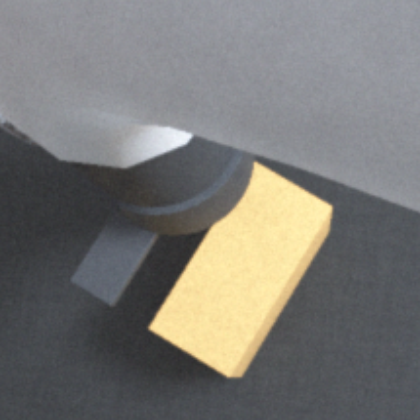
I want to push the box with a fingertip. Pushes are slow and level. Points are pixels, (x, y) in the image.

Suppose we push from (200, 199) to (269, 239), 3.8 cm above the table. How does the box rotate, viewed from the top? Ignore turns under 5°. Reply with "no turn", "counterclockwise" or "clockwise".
clockwise
